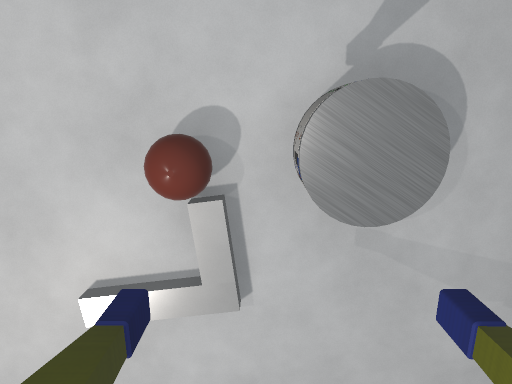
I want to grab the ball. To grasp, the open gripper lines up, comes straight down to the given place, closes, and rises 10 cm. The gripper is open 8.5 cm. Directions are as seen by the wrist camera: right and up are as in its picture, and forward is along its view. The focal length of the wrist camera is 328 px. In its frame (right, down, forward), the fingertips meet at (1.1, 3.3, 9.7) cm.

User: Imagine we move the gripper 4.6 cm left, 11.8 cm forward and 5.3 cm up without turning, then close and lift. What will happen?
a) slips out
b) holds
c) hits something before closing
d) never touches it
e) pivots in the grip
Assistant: b

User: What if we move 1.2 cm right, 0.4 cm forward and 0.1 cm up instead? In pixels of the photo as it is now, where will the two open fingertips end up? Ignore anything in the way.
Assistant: (192, 297) and (467, 298)

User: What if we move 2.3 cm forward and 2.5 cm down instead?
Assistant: (170, 351) and (402, 351)

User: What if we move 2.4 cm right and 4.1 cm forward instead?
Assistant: (238, 271) and (441, 271)

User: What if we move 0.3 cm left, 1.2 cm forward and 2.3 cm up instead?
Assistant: (153, 224) and (409, 224)

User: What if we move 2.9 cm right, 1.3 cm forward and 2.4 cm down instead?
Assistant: (248, 363) and (500, 363)

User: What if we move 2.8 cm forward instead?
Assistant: (173, 279) and (395, 279)

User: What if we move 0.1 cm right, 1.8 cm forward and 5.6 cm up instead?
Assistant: (169, 129) and (411, 128)
